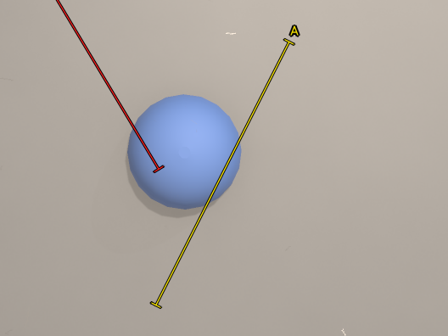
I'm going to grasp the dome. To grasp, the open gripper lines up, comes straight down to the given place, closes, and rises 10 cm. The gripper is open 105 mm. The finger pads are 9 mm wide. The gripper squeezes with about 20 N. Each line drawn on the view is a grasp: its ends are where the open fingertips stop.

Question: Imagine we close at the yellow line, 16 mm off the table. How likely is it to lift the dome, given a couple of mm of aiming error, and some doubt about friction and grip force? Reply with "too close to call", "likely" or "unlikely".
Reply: unlikely
